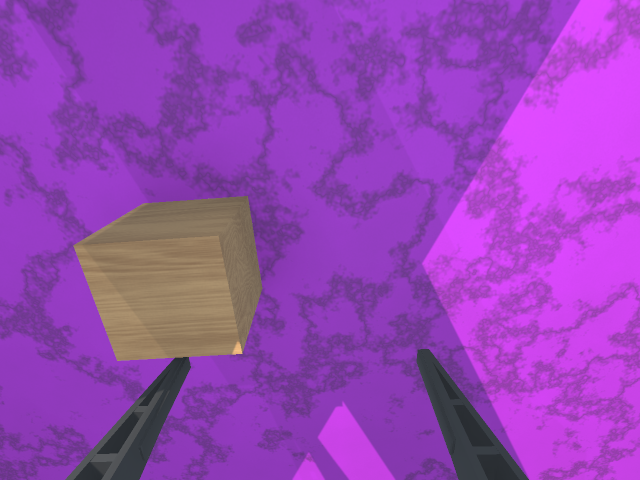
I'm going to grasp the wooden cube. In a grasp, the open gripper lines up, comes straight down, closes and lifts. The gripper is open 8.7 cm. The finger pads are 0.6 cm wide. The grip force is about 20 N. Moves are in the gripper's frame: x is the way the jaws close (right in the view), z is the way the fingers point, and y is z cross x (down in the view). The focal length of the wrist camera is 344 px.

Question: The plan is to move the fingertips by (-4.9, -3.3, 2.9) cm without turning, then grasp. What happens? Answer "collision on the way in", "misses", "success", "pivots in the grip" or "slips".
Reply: success

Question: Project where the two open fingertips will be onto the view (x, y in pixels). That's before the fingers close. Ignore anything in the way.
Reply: (86, 253) and (289, 248)

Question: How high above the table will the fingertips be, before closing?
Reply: 0.9 cm
